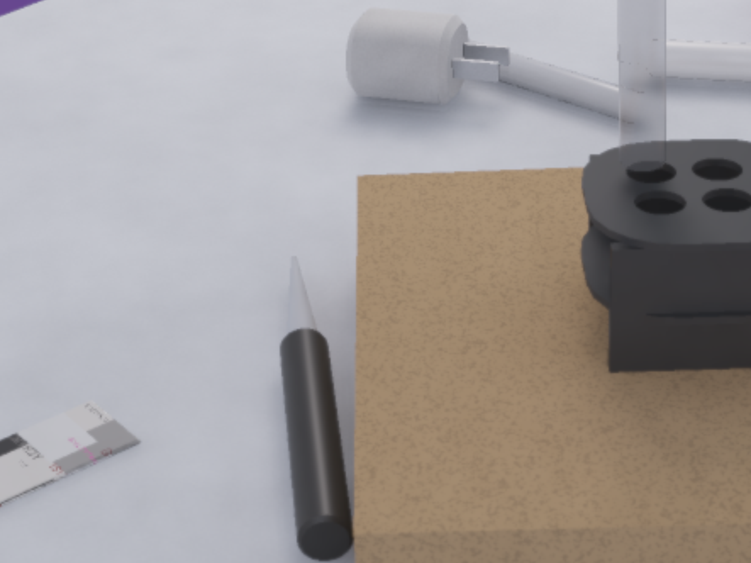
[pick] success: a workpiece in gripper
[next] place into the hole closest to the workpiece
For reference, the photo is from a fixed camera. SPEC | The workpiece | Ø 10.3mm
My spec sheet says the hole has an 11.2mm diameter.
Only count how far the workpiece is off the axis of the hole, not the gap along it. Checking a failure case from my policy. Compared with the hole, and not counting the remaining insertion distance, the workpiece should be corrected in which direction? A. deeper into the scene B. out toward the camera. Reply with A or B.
A
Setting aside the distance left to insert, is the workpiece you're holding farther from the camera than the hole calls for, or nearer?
Nearer
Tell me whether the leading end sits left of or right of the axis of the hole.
Left
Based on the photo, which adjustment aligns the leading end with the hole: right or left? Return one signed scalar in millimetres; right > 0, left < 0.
1.9
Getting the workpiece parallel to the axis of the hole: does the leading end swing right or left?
Left
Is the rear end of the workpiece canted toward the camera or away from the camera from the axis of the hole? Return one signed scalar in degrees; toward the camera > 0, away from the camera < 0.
-1
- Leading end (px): [642, 162]
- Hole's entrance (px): [651, 171]
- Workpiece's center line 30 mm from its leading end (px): [642, 37]
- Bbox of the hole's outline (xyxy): [625, 160, 676, 183]
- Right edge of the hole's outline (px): [676, 172]
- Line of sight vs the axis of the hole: 63 degrees
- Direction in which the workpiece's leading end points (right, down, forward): [0.09, 0.90, 0.43]
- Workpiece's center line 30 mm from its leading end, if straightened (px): [646, 38]
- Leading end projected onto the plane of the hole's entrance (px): [642, 175]
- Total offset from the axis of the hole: 2.8 mm
